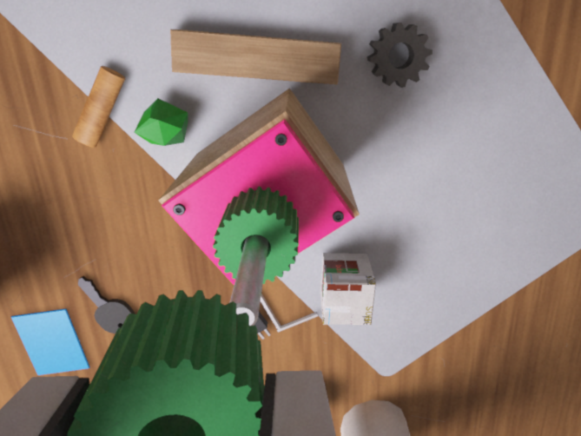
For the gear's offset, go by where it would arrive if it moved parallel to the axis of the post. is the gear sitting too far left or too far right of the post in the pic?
too far left
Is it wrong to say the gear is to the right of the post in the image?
Yes
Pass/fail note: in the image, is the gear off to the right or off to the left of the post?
Off to the left
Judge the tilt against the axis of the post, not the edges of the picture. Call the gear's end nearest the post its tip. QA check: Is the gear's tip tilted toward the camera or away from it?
The tip is tilted 8° away from the camera.
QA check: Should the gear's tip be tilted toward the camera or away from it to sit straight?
The tip should be tilted 8° toward the camera.
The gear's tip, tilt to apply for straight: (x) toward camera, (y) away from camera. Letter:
x
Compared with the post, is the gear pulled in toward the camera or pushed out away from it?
Pulled in
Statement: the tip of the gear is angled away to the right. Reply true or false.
false
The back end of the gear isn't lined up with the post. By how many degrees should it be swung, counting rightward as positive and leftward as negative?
-6°
